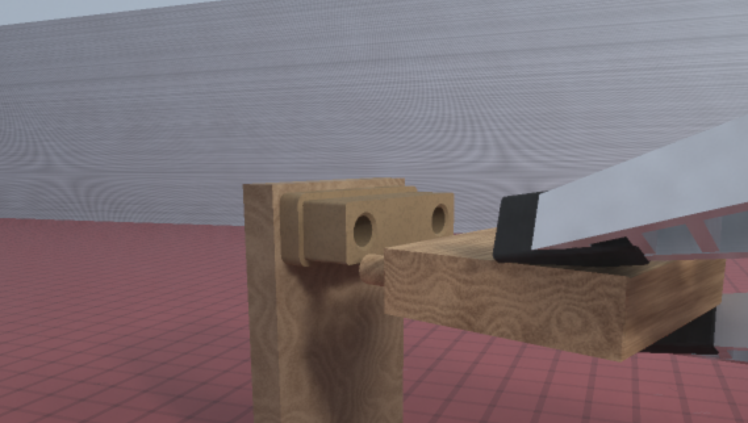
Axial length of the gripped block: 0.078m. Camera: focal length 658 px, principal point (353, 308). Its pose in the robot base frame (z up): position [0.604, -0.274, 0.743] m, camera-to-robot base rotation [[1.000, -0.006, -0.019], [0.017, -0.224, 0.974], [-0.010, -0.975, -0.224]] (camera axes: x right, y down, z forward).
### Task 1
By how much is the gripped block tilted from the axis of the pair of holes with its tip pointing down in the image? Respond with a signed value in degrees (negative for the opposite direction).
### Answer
-1
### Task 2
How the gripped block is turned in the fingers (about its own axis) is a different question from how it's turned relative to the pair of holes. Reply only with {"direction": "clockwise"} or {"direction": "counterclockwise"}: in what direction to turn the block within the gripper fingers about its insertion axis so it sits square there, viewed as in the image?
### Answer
{"direction": "clockwise"}
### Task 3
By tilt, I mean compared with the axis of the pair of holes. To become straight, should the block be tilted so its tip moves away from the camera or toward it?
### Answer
It should be tilted so its tip moves toward the camera.
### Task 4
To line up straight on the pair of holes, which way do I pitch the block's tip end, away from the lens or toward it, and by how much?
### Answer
Toward the lens, 5°
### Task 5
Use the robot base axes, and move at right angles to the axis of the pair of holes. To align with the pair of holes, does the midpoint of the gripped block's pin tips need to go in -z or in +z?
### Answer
+z
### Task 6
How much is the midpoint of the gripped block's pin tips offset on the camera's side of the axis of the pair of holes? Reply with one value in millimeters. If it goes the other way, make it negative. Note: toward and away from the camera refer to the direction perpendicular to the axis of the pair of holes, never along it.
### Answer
3
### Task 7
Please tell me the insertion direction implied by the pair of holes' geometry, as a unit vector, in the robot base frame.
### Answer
[-0.79, 0.62, 0.00]
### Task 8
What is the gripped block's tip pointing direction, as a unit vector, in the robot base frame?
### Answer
[-0.73, 0.68, 0.00]
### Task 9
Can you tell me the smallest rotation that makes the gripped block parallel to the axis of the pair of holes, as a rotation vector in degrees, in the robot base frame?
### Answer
[0, 0, 5]
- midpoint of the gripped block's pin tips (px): (413, 258)
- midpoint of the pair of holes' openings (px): (405, 225)
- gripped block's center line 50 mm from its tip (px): (566, 278)
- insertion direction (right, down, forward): [-0.78, -0.13, 0.61]
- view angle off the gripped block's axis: 52°
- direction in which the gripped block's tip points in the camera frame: [-0.72, -0.15, 0.68]
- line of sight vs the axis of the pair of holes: 56°
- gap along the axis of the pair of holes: 6 mm
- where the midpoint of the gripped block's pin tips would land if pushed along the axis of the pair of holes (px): (398, 257)
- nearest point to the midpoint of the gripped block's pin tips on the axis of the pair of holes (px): (421, 226)
